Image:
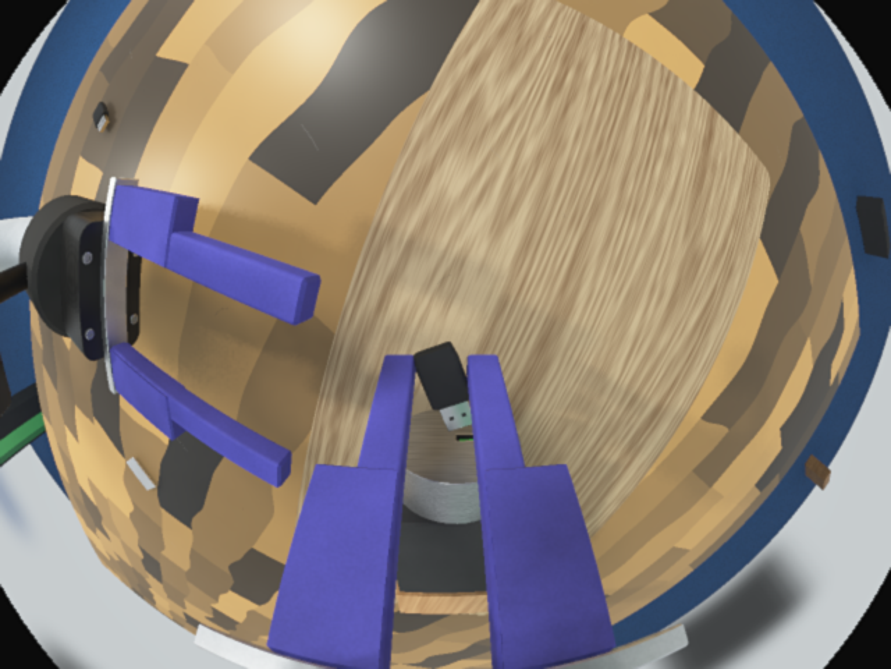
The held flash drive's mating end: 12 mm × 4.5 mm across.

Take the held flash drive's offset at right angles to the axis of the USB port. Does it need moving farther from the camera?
Yes.
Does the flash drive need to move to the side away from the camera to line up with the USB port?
Yes
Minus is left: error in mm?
-4 mm
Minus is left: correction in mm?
4 mm
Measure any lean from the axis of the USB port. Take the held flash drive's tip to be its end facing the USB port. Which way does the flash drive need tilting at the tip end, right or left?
Left
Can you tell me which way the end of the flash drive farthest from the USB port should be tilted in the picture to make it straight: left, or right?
Right
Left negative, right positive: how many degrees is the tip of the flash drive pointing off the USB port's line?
20°
